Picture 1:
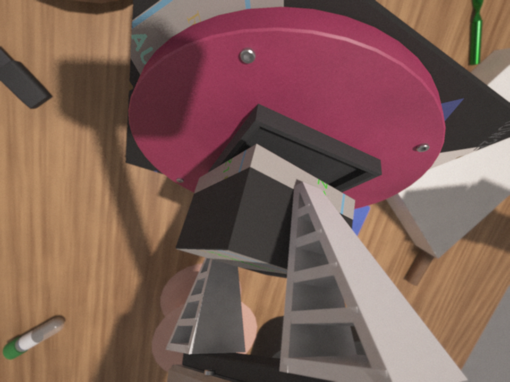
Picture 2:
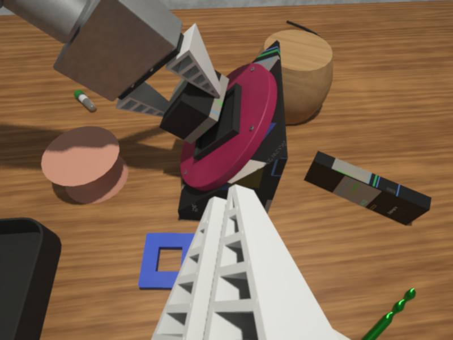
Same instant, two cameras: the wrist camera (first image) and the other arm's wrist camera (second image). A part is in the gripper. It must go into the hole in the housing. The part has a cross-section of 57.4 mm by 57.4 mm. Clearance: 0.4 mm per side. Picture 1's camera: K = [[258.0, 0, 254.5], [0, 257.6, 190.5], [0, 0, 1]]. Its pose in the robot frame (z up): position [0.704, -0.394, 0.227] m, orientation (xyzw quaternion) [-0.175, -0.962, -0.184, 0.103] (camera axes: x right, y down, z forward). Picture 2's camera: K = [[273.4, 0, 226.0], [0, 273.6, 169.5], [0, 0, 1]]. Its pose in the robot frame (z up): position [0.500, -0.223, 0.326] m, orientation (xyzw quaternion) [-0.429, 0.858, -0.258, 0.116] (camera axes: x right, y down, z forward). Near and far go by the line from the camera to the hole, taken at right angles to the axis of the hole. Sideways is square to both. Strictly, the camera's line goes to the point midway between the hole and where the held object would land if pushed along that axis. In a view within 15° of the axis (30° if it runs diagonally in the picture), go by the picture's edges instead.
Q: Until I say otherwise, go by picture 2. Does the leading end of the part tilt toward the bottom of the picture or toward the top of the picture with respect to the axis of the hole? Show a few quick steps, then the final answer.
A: Leading end at (209, 112)
30 mm back along its center line: (185, 98)
If it were straight, that would be at (187, 98)
The difference has a component of 1.1 px toward the bottom of the picture
At about 0.97 px/mm, that's 1.1 / 0.97 = 1.1 mm
Its tail end leans asin(1.1 / 30) = 2° that way, so its leading end points toward the top of the picture
=> Up

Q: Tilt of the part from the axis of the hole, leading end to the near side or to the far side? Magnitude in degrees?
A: Near side, 7°

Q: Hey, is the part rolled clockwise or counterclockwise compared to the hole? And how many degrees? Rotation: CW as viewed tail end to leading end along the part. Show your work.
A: Across its leading end, its midline runs from (203, 133) to (215, 93)
Matched to the hole, that would run from (205, 131) to (213, 95)
So it's rolled about 8° clockwise
=> Clockwise, 8°

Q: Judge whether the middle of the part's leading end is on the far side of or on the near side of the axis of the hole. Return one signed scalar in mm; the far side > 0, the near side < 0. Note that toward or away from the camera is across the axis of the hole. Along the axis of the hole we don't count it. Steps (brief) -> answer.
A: Picture 2: leading end at (209, 112), hole at (214, 120)
Picture 1: leading end at (271, 187), hole at (283, 179)
Let g be the gap along the axis, d the offset away from picture 2's camera, and s the offset downward in picture 2
s ≈ -4.7 mm
In picture 2 it looks 8.6 mm out along the axis: 0.91 g + 0.41 d = 8.6
In picture 1 it looks -6.0 mm across the axis (right is positive): -0.98 d + 0.2 s = -6.0
Solving: g = 7.1 mm, d = 5.2 mm
=> 5.2

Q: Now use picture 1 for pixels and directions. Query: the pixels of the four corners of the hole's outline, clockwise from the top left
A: (260, 130), (368, 175), (297, 208), (214, 182)

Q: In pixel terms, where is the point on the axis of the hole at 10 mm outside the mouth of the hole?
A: (282, 196)

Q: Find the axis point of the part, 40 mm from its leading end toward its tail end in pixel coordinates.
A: (252, 266)

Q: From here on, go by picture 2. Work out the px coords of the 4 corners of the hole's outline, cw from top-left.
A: (201, 114), (233, 87), (230, 128), (195, 153)

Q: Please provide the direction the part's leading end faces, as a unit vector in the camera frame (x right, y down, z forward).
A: [0.82, 0.41, 0.41]

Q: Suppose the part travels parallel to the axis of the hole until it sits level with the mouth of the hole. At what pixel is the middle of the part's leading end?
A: (214, 115)

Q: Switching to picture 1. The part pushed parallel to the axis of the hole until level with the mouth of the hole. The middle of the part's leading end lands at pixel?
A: (272, 175)

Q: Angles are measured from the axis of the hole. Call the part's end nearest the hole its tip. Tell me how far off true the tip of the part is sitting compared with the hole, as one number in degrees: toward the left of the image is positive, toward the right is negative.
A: -6°

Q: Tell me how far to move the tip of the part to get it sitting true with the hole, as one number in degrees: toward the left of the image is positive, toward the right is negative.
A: 6°
